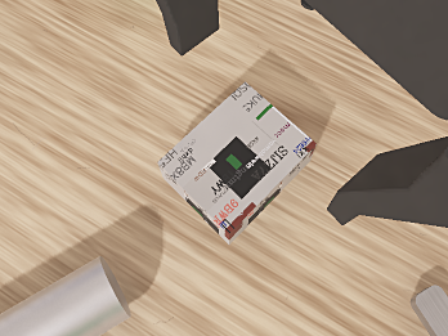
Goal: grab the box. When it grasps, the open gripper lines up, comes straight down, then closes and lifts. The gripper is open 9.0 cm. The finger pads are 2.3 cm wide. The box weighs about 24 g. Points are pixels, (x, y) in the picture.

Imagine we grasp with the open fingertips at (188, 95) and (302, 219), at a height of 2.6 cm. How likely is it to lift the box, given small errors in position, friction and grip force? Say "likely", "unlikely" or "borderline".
borderline
